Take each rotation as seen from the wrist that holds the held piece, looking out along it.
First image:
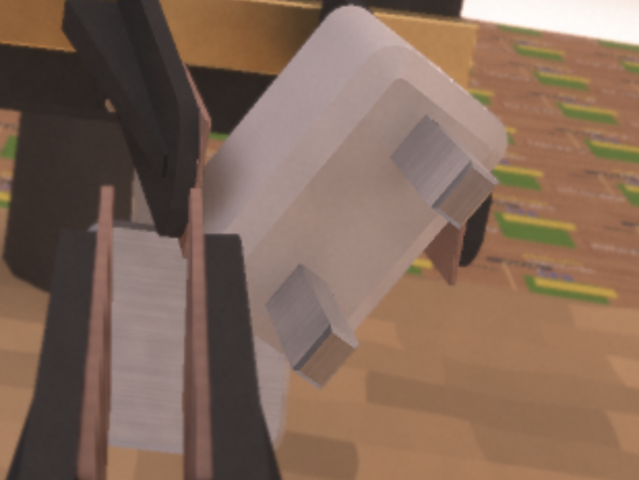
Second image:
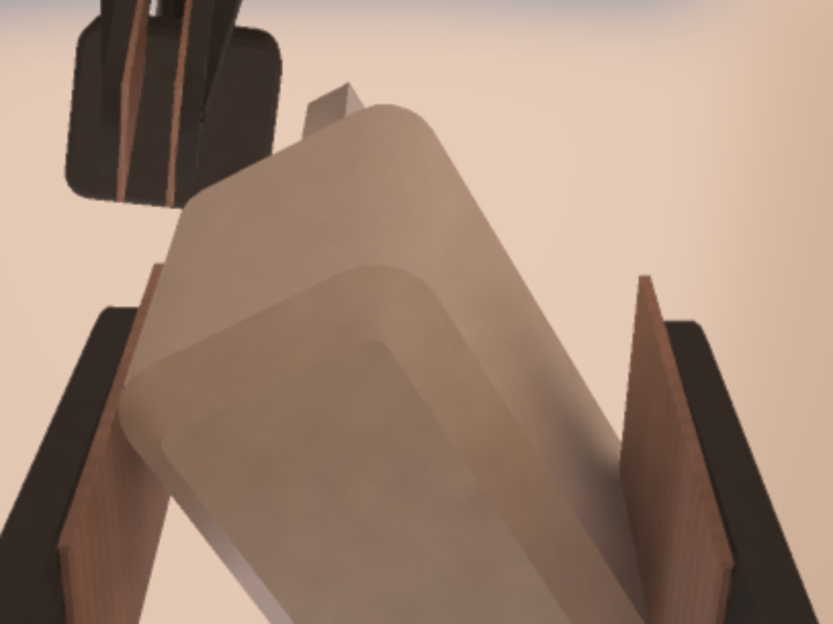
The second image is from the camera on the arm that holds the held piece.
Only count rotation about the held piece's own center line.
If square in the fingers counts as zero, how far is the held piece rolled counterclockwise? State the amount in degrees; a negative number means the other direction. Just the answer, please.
+30.5
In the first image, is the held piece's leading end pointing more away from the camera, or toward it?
toward
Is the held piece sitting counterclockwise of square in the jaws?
yes
